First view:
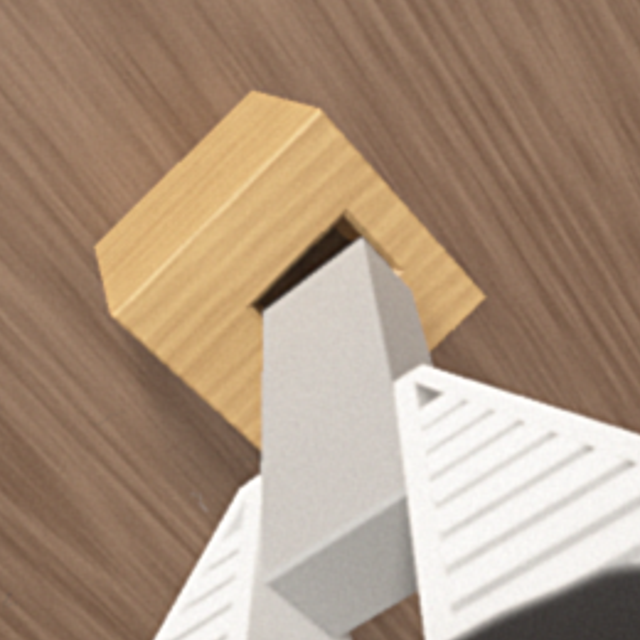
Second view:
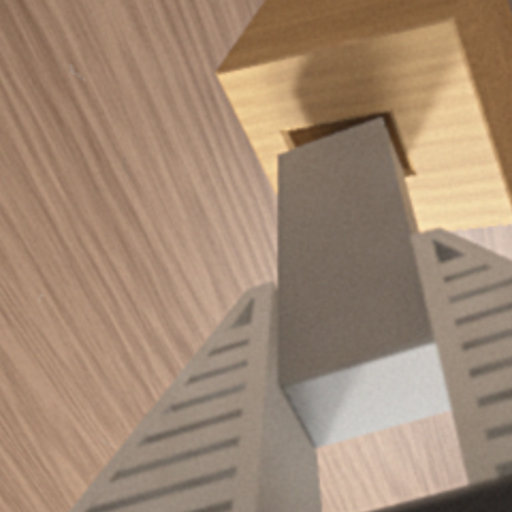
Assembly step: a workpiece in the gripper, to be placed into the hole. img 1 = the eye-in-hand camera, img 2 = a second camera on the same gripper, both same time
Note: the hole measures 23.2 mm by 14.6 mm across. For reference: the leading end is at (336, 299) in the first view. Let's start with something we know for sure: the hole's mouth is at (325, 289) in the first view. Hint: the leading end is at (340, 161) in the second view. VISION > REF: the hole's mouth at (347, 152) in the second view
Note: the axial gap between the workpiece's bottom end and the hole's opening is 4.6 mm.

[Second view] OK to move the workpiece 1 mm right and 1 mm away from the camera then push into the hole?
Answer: No. Tilt the workpiece's back end 14 degrees left and 13 degrees away from the camera, pivoting on its leading end. Then make that move, and push it straight in.
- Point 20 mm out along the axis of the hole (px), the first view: (362, 322)
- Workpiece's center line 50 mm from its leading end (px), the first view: (362, 495)
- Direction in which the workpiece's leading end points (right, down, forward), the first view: [0.00, -0.47, 0.88]
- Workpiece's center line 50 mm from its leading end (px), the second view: (364, 333)
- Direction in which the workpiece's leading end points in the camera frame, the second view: [0.00, -0.47, 0.88]
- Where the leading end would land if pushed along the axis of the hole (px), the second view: (345, 148)
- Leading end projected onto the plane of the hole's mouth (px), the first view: (329, 292)
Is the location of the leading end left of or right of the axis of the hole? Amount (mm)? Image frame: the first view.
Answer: Right, 1 mm
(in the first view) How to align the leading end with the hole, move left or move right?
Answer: Left
